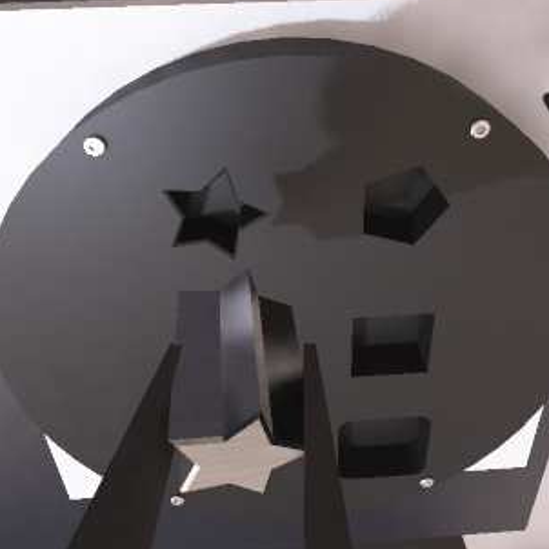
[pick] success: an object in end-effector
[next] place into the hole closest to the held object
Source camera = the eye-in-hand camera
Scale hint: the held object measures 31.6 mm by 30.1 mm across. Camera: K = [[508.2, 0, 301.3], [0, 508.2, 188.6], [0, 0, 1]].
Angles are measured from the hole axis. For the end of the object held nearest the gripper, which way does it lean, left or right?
right

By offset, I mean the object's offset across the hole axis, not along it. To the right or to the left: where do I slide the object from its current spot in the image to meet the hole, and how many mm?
To the left, 9.7 mm

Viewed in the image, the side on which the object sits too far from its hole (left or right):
Right

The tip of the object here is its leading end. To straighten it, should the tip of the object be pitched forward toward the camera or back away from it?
The tip should be pitched back away from the camera.

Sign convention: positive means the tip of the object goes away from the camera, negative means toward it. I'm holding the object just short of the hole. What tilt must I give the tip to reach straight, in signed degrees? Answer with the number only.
4.1

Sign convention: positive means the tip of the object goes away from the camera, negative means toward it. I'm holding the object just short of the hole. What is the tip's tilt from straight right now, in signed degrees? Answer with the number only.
-4.1
